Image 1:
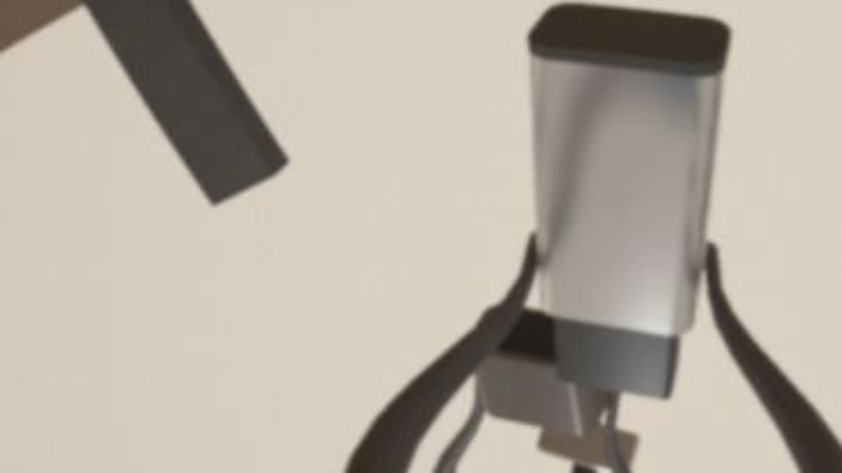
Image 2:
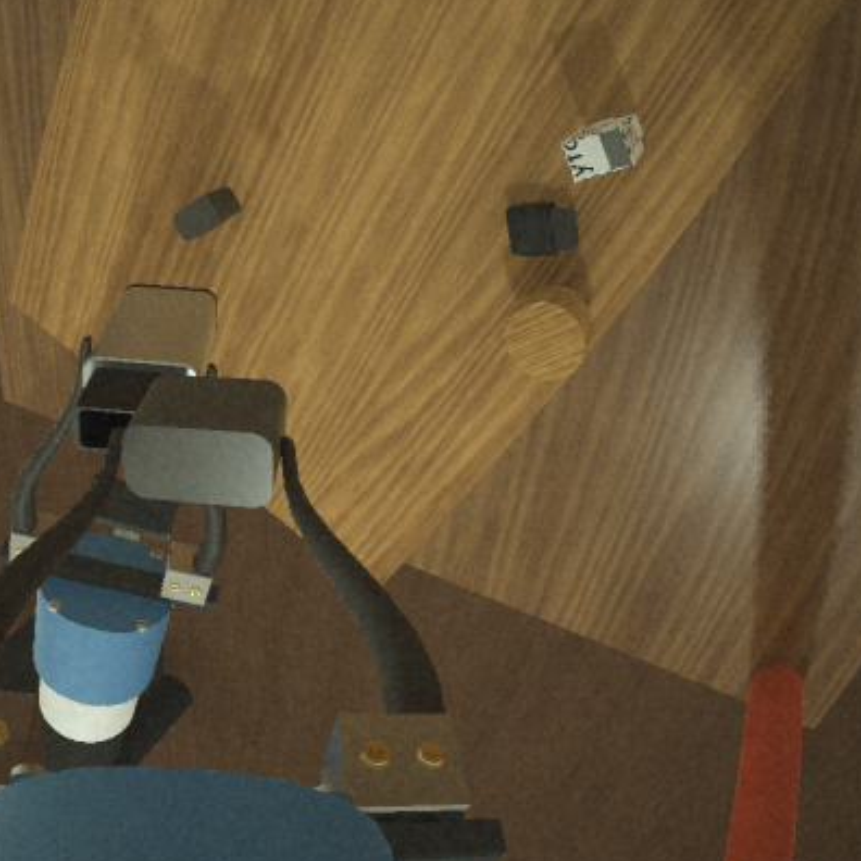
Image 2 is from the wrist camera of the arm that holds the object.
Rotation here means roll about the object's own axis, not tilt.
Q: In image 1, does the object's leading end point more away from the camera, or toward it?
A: Toward
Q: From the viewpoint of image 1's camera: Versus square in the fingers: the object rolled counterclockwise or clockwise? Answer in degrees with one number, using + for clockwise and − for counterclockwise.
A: 5
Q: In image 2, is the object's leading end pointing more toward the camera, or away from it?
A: Away
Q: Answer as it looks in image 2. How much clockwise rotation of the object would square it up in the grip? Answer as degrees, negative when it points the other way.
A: 5
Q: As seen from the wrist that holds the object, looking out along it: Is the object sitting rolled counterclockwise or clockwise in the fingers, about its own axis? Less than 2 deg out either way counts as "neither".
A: Counterclockwise
